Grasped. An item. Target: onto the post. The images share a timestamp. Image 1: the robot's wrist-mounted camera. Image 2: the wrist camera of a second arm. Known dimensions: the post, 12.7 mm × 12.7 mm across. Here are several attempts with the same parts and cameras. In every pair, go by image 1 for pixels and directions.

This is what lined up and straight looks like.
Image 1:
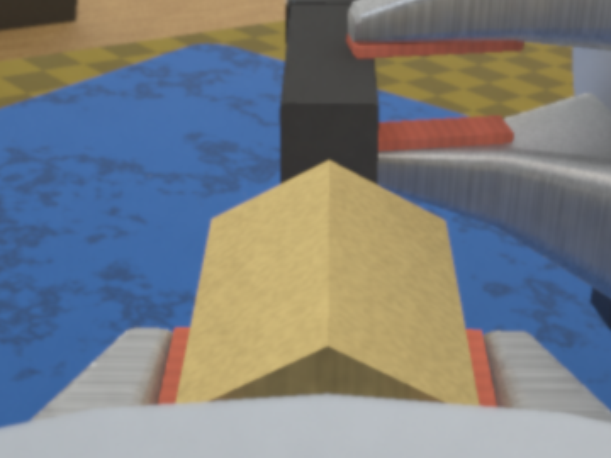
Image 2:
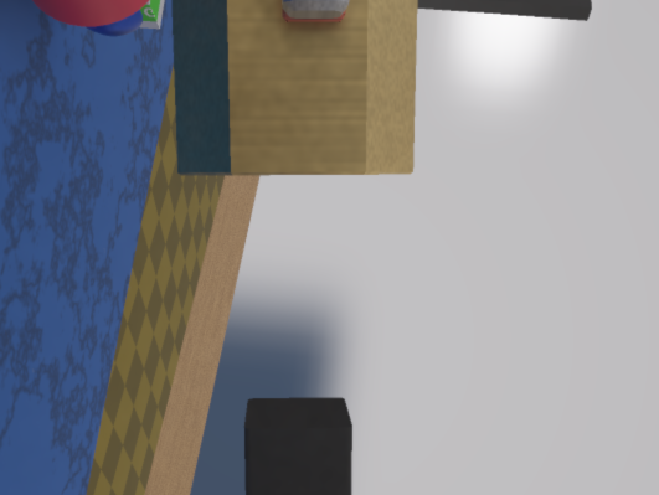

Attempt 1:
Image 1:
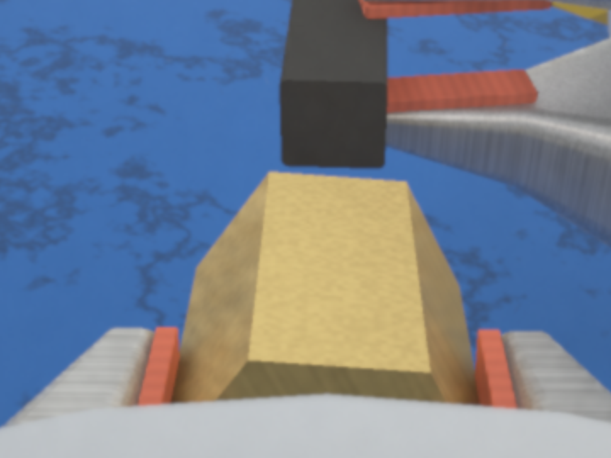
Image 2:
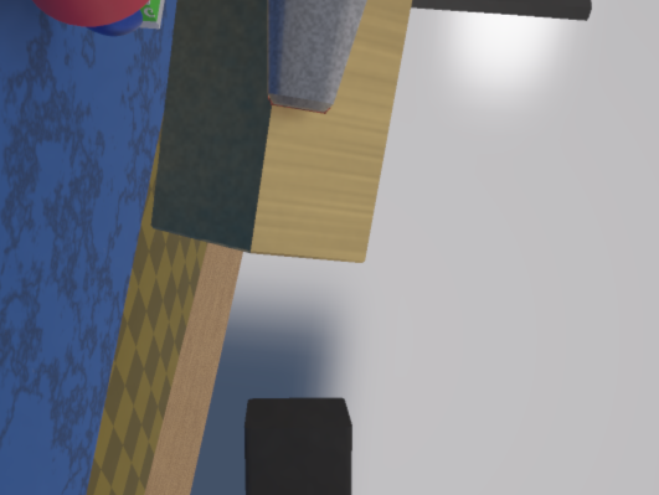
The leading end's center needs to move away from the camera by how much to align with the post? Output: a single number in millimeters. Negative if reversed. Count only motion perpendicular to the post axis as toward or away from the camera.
-3.9
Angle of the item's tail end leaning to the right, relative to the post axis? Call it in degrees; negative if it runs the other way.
2
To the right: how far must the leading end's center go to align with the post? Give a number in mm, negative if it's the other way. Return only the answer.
-0.5
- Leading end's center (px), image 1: (328, 275)
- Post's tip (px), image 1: (333, 125)

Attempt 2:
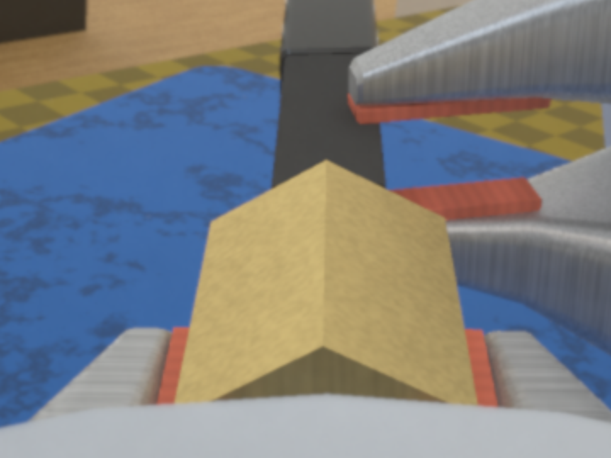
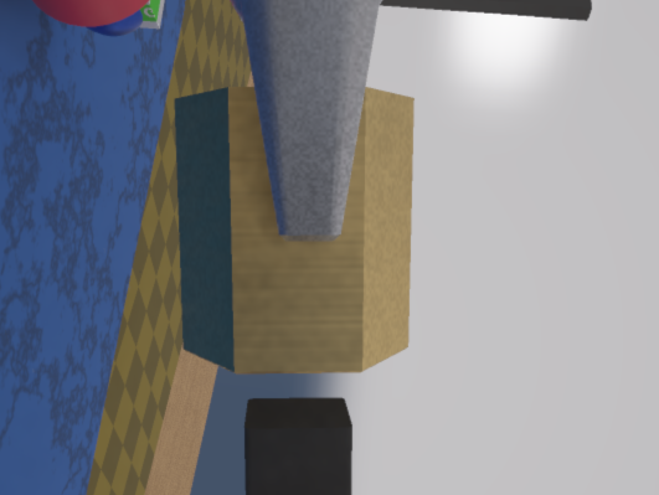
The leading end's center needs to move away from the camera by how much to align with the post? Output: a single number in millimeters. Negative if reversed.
-0.1
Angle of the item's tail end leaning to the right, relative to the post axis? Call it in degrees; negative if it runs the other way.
0
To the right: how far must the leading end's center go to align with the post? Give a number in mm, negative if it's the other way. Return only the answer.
0.0
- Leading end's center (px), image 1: (329, 275)
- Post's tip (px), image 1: (329, 234)

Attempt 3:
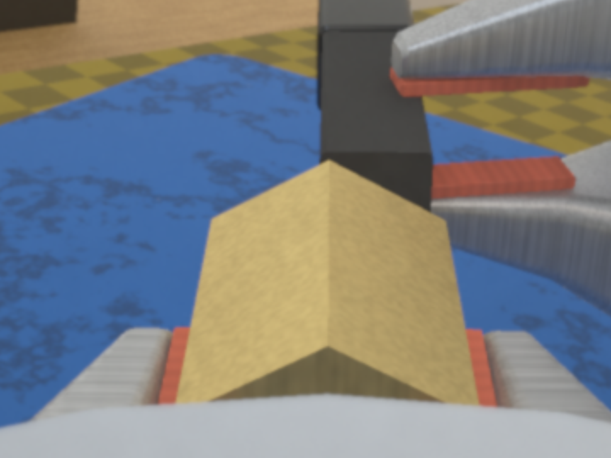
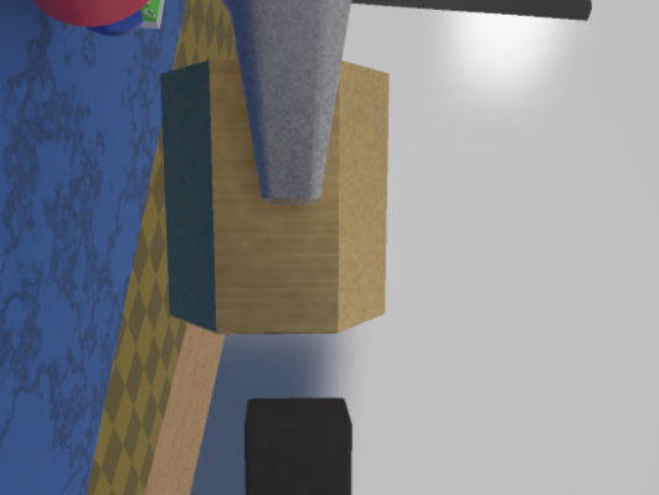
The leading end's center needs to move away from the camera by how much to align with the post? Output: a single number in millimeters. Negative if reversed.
-2.1
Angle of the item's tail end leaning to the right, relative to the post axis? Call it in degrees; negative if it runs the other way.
0
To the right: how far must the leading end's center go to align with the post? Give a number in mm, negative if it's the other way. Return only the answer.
5.4
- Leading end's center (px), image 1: (328, 275)
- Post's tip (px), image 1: (375, 201)
